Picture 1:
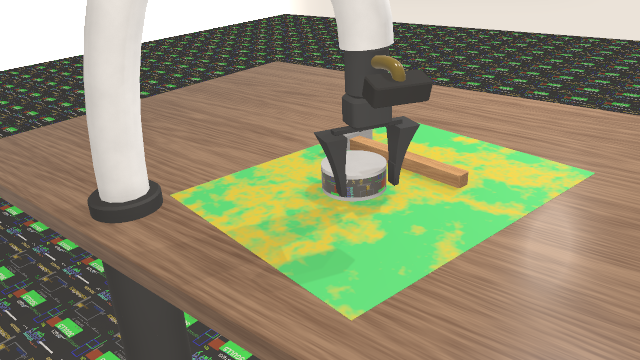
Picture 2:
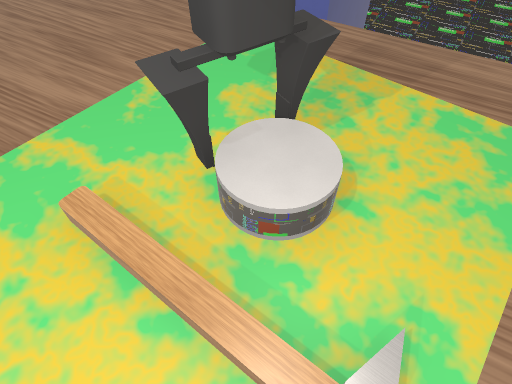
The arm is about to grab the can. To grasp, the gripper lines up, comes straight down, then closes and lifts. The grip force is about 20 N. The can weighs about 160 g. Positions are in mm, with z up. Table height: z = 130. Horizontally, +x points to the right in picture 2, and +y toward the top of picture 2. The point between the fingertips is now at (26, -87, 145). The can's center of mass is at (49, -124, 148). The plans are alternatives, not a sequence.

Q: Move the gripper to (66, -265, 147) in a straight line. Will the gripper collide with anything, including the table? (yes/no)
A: yes

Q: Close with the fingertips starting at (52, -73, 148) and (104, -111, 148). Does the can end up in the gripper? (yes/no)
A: no

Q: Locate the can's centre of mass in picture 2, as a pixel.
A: (277, 175)

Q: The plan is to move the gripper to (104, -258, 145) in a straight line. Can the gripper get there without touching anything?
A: No

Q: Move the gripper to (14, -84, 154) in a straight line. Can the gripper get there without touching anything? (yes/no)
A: yes

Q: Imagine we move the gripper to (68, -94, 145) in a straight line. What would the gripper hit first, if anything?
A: The can
